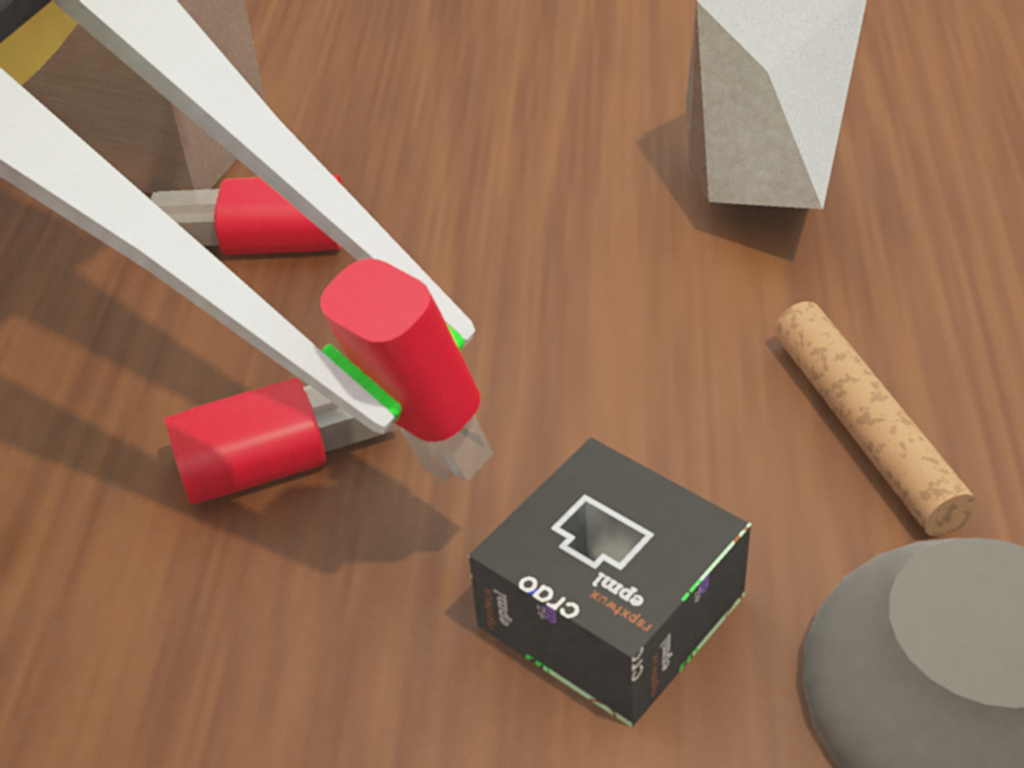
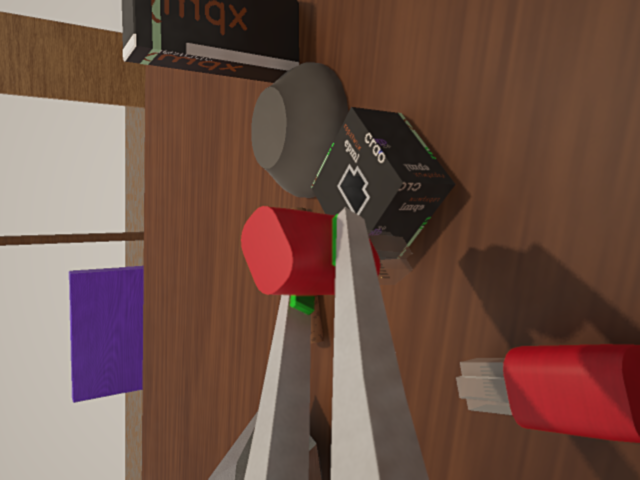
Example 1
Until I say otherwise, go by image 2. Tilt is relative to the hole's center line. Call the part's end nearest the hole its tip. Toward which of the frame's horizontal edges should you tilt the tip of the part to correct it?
Toward the top edge

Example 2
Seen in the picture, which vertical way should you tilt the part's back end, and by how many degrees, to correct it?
Down, 6°

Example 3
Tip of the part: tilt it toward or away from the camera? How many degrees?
Toward, 13°

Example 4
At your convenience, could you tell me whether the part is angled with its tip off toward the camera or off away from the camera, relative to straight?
Away

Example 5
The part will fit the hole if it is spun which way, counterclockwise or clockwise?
counterclockwise

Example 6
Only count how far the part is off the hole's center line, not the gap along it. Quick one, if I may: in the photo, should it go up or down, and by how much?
Up, 18 mm

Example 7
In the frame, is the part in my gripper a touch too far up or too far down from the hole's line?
down

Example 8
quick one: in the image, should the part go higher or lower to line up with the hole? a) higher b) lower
a

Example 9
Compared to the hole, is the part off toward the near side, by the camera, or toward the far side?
Toward the near side, 21 mm.
